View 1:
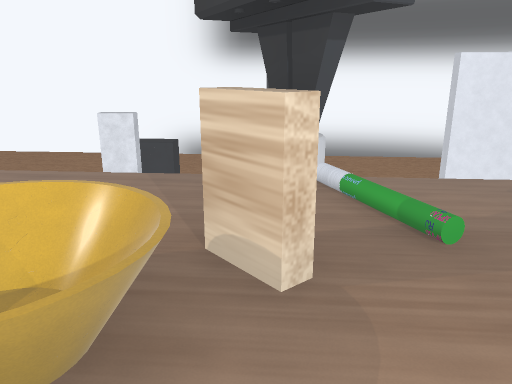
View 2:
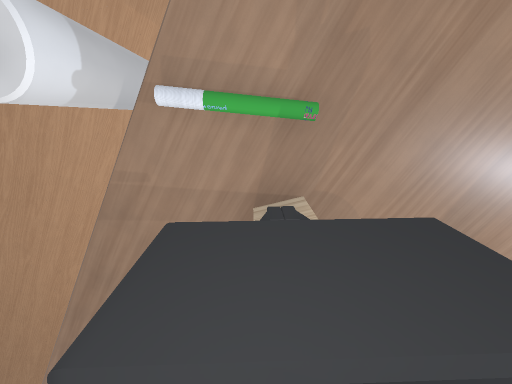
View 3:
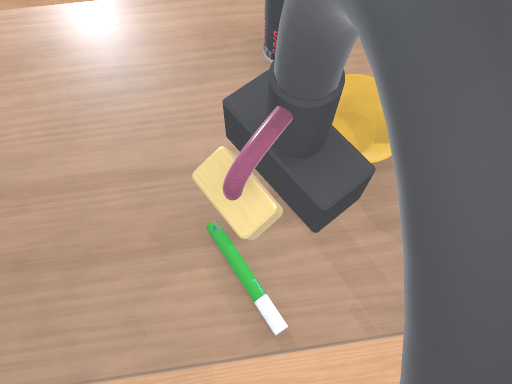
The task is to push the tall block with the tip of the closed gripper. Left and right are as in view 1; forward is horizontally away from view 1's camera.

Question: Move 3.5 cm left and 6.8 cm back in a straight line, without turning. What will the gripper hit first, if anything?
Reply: The tall block
